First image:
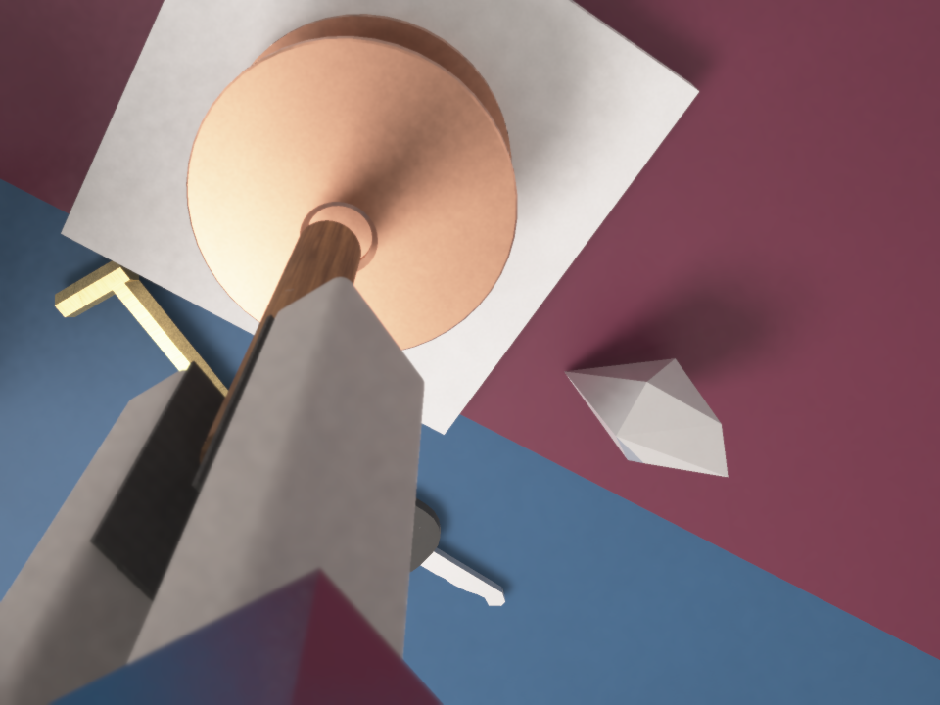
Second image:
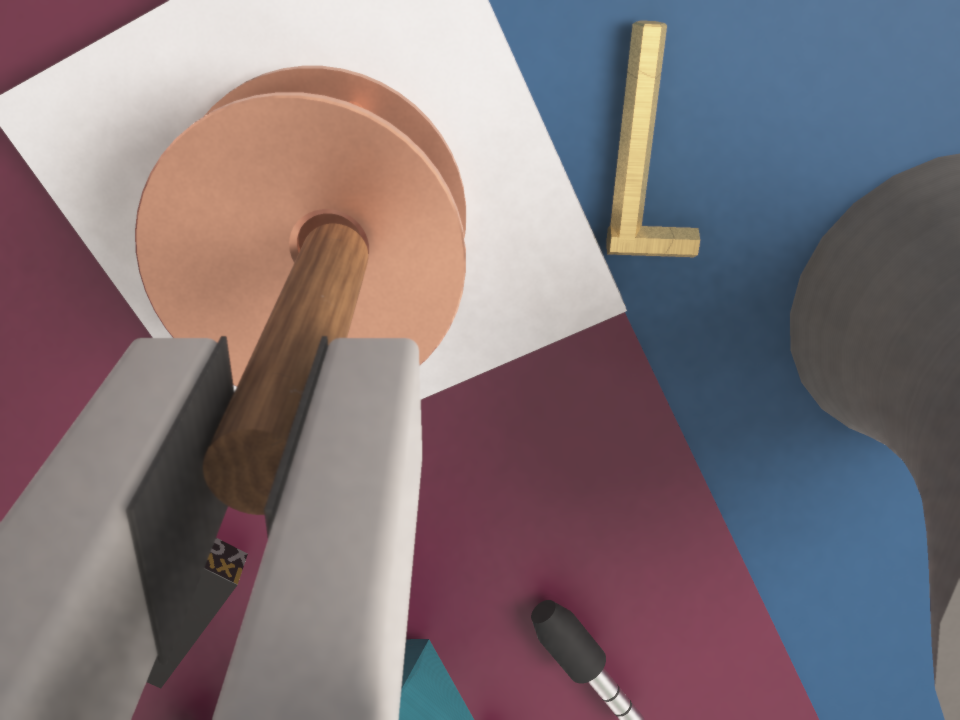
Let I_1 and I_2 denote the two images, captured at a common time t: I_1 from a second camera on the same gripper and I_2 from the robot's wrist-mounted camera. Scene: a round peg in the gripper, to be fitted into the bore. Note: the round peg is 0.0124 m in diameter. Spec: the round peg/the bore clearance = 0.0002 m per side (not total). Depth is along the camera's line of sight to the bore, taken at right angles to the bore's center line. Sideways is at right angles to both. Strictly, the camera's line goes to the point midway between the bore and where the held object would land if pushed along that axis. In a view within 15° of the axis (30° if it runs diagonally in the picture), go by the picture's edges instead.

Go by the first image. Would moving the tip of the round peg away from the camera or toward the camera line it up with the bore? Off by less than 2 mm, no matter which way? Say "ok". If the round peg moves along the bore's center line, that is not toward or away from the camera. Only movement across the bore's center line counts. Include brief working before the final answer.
The first image: leading end at (328, 251), bore at (338, 239)
The second image: leading end at (335, 255), bore at (329, 247)
Let g be the gap along the axis, d the offset away from the first image's camera, and s the offset to the right in the first image
s ≈ -1.0 mm
In the first image it looks 2.8 mm out along the axis: 0.39 g + 0.92 d + 0.01 s = 2.8
In the second image it looks 0.9 mm out along the axis: 0.38 g - 0.8 d - 0.46 s = 0.9
Solving: g = 4.0 mm, d = 1.4 mm
=> ok

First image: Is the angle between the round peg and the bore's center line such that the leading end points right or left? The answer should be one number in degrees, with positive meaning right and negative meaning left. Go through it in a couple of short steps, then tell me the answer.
Leading end at (328, 251)
10 mm back along its center line: (321, 271)
If it were straight, that would be at (321, 272)
The difference has a component of 0.2 px left
At about 5.58 px/mm, that's 0.2 / 5.58 = 0.0 mm
Its back end leans asin(0.0 / 10) = 0° that way
=> 0

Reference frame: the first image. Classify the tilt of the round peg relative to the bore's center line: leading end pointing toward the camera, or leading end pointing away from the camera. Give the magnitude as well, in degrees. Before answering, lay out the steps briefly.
If it were straight, the round peg would be seen about 24° from end-on
It's seen about 23° from end-on
Its back end leans 24 - 23 = 1° toward the camera, so its leading end points away from the camera
=> away, 1 degree

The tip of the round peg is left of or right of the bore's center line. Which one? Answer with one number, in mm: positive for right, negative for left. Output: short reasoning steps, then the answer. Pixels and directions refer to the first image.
Leading end at (328, 251), bore at (338, 239)
Gap along the axis ≈ 4.0 mm
Pushed straight in, it lands at (331, 243)
Its miss has a component of 5.3 px left
Scale that way ≈ 5.19 px/mm
Offset = 5.3 / 5.19 = 1.0 mm
=> -1.0
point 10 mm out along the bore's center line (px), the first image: (332, 258)
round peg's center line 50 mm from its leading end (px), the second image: (287, 386)
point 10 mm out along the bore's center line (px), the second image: (321, 266)
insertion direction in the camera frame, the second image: [-0.01, -0.46, 0.89]
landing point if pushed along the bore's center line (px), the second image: (338, 247)

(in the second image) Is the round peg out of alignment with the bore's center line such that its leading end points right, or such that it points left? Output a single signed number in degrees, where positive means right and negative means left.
0
